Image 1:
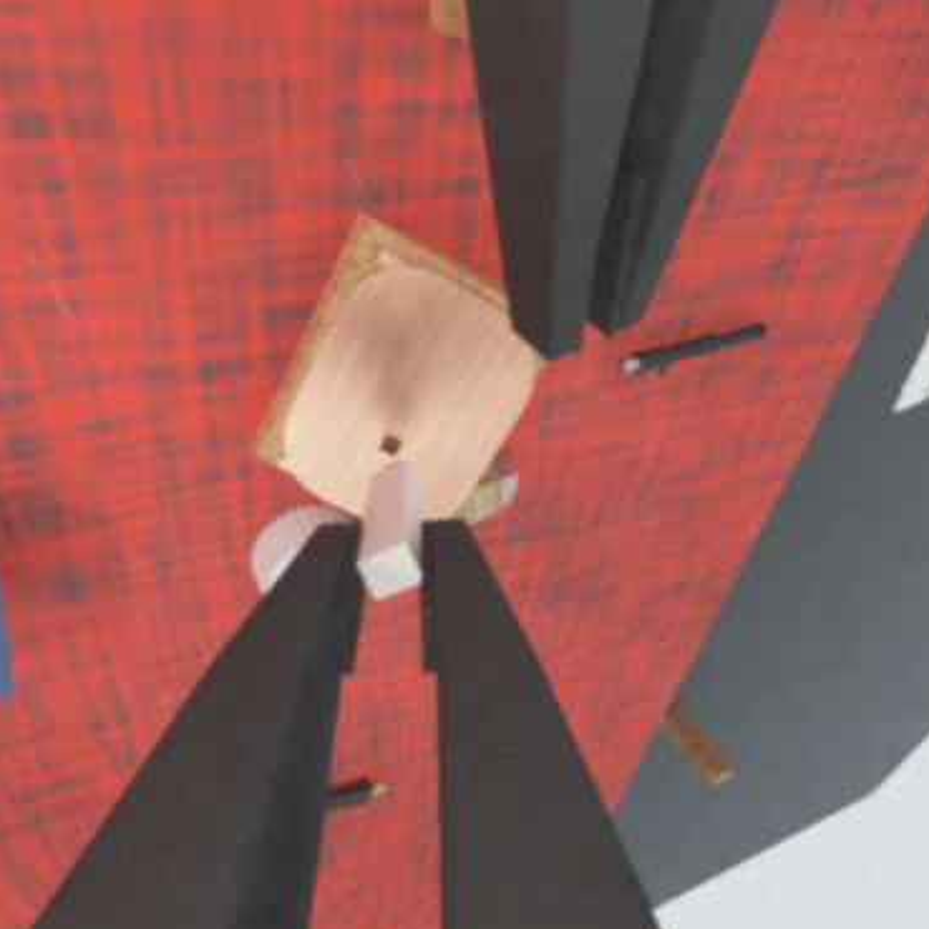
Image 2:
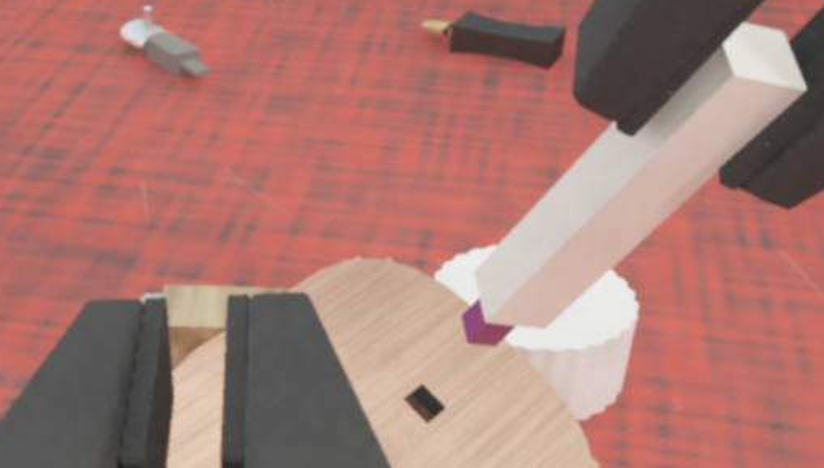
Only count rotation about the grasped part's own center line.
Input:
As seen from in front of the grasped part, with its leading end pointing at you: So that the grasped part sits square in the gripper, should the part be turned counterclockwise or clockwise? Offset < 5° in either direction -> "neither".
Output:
Counterclockwise
